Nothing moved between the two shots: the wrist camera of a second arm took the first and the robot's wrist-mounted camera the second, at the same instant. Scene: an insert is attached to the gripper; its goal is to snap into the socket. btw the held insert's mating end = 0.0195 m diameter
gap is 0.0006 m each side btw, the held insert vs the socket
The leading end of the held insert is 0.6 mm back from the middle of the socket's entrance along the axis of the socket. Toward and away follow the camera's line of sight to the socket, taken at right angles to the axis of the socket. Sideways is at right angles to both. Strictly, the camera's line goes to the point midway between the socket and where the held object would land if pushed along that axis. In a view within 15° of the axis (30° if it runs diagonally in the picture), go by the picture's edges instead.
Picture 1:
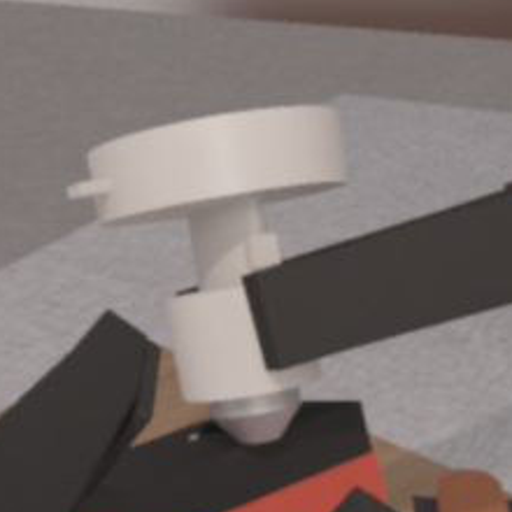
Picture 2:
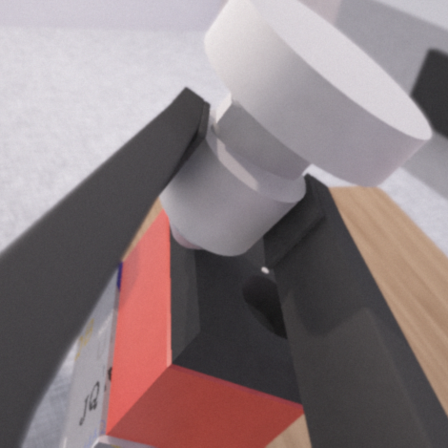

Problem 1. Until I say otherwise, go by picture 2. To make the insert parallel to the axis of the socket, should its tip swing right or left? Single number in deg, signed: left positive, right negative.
-2

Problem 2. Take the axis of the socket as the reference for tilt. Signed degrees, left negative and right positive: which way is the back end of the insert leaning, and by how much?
+2°

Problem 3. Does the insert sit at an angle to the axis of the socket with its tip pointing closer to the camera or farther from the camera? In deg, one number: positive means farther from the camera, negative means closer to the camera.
5
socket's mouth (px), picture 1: (239, 421)
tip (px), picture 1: (260, 439)
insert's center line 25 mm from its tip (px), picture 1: (241, 321)
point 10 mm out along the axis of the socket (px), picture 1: (229, 381)
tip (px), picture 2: (185, 235)
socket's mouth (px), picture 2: (273, 305)
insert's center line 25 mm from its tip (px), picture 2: (238, 173)
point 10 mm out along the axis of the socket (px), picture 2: (295, 282)
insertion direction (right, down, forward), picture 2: [-0.57, 0.73, 0.37]
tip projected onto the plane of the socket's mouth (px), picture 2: (184, 236)
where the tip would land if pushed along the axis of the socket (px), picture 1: (261, 441)

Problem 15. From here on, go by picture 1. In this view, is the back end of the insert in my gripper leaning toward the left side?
No

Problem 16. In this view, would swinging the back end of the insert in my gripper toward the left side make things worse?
No

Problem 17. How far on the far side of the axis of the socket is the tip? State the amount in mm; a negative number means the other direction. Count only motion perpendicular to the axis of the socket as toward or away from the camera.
-30.3

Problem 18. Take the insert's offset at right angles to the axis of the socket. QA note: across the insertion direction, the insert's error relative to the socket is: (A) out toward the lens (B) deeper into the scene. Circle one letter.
A

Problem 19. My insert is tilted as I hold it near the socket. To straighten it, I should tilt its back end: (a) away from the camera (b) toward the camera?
b

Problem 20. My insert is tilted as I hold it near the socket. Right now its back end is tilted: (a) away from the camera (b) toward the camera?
a
